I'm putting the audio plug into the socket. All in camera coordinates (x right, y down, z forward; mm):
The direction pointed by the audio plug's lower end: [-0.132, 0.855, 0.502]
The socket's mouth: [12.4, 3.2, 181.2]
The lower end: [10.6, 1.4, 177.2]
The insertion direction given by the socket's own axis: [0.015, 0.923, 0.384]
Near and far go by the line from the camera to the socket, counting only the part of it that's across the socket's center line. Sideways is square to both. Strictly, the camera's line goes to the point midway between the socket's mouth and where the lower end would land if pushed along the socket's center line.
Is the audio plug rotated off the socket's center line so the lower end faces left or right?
left

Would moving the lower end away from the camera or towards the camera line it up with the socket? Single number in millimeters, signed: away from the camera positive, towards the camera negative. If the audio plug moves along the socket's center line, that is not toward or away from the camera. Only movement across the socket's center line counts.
3

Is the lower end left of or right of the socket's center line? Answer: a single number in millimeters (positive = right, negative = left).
-2

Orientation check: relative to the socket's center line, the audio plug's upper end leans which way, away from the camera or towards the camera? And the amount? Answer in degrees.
7° towards
